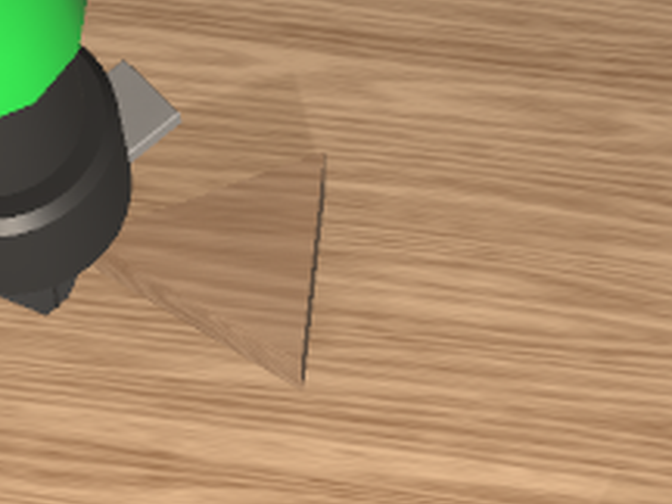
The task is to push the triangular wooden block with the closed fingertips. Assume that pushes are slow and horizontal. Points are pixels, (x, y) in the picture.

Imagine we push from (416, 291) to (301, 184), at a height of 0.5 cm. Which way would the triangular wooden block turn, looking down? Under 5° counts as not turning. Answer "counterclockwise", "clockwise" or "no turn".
counterclockwise
